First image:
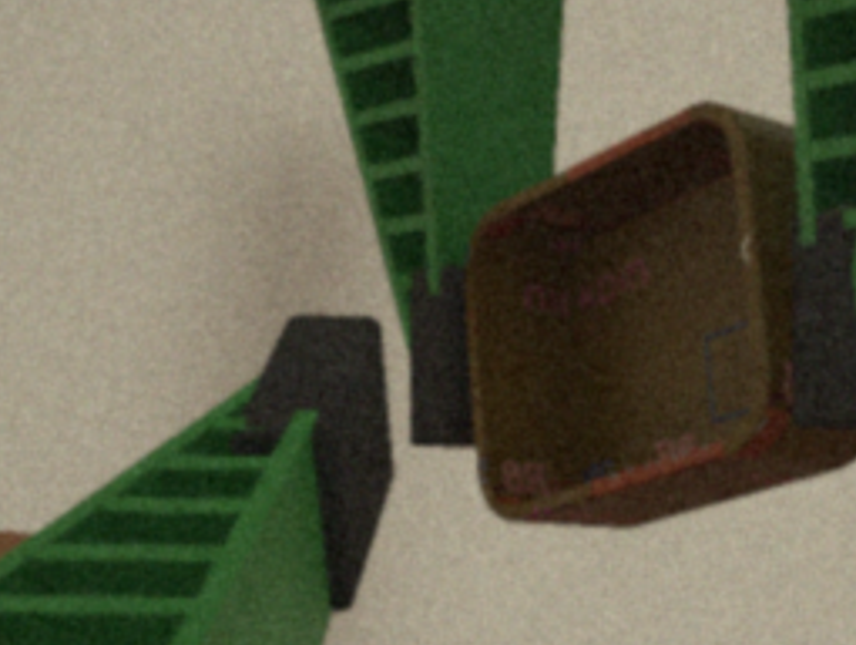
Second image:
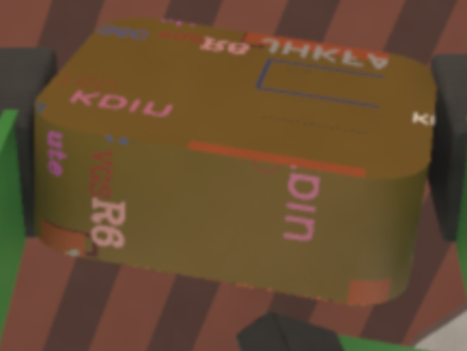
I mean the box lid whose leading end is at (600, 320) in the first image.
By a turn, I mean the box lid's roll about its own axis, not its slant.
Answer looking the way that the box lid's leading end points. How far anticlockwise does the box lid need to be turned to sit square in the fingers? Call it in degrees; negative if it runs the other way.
10
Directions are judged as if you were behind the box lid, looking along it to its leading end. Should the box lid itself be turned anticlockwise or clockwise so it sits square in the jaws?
Anticlockwise
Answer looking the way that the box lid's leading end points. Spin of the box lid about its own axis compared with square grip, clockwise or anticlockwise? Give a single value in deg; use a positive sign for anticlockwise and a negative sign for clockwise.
-10
